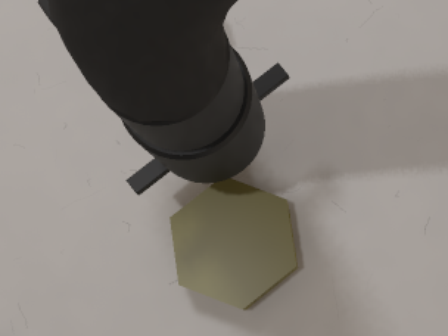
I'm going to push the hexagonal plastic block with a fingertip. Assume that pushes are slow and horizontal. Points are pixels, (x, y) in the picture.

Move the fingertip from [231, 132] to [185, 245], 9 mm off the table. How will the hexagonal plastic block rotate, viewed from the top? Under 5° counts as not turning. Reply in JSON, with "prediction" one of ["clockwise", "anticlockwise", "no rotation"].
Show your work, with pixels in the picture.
In the picture, it goes mostly down.
The center of mass is at [234, 243].
The push's line passes left of the center of mass.
Pushing down, left of the center of mass, turns it counterclockwise.
Answer: {"prediction": "anticlockwise"}
